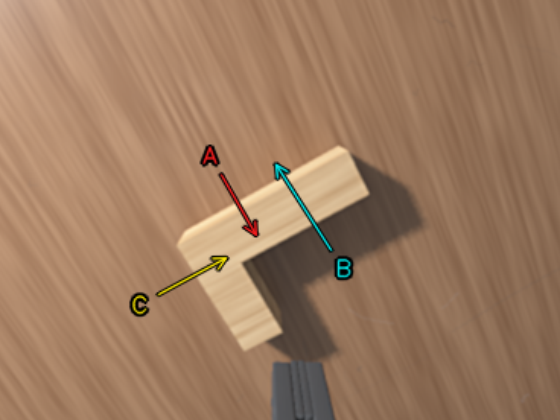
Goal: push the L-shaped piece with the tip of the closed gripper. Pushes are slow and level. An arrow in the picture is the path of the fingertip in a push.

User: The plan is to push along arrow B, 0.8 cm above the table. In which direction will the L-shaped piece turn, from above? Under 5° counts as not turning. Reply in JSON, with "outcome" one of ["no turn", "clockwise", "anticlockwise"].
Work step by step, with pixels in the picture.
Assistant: The push goes from (331, 250) to (276, 164).
In the picture, it goes mostly up.
The center of mass is at (261, 241).
The push's line passes right of the center of mass.
Pushing up, right of the center of mass, turns it counterclockwise.
Answer: {"outcome": "anticlockwise"}
